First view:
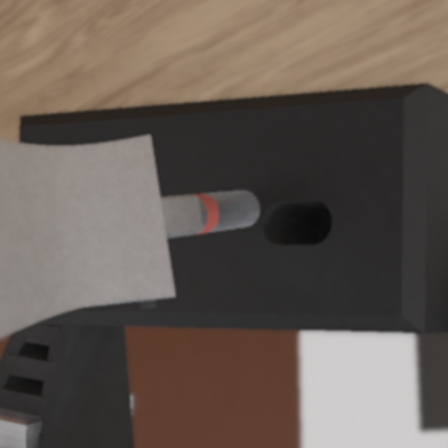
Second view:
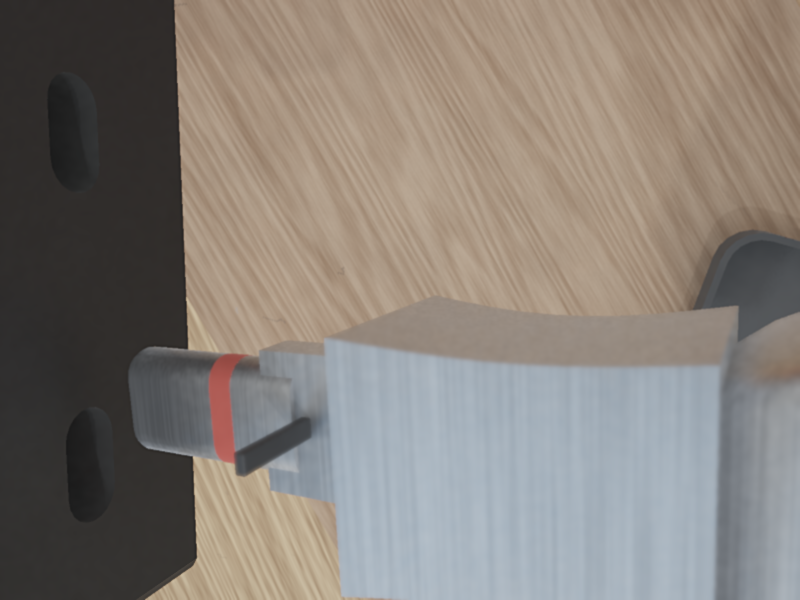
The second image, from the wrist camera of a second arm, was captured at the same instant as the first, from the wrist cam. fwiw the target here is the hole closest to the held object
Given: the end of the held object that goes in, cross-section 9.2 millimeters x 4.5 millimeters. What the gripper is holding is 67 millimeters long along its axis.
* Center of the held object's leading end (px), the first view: [230, 210]
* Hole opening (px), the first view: [296, 222]
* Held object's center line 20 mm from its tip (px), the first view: [123, 222]
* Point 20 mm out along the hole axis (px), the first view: [200, 209]
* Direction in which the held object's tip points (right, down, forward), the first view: [0.36, -0.10, 0.93]
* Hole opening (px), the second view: [91, 464]
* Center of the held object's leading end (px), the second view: [150, 397]
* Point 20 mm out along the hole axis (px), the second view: [288, 483]
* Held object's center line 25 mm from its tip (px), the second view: [398, 430]
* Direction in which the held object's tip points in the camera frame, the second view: [-0.89, -0.03, 0.46]
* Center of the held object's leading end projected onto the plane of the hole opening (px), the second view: [97, 394]
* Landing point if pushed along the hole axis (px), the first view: [255, 214]

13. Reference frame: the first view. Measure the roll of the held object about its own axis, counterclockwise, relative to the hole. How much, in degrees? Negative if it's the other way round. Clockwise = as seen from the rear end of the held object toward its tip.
6

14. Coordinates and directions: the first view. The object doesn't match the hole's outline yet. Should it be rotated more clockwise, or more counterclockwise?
It should be rotated more clockwise.

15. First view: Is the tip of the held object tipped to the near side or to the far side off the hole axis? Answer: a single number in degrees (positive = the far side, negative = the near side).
2

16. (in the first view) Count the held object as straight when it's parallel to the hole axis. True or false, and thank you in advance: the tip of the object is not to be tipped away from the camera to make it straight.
True

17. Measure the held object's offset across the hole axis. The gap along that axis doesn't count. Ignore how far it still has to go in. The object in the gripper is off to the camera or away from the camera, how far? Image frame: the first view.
Away from the camera, 6.3 mm.

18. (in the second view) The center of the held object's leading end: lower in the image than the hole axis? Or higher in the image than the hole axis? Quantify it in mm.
6.3 mm higher

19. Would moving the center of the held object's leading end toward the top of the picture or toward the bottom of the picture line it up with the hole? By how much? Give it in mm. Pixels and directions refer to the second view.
6.3 mm down
